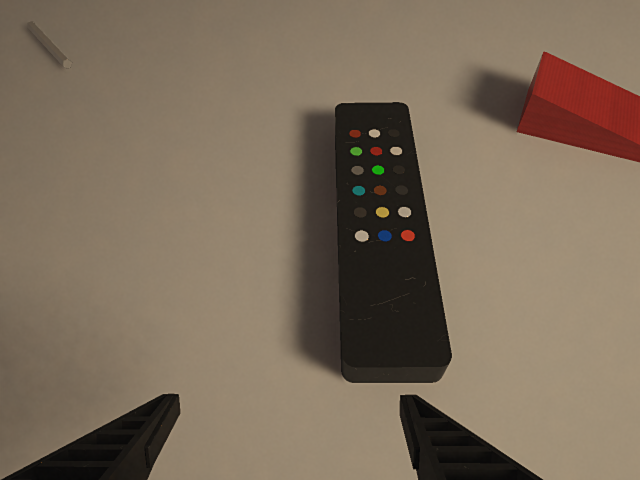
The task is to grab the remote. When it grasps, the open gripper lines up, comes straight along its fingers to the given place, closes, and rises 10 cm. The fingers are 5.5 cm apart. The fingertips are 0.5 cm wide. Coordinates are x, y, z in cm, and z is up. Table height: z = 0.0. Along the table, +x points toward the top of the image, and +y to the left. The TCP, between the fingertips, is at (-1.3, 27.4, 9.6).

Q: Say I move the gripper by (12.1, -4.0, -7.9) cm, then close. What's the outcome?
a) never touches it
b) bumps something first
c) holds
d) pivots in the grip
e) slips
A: c

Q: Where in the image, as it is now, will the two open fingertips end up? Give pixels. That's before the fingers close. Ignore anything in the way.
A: (331, 222) and (433, 221)

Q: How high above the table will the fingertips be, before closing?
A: 1.7 cm
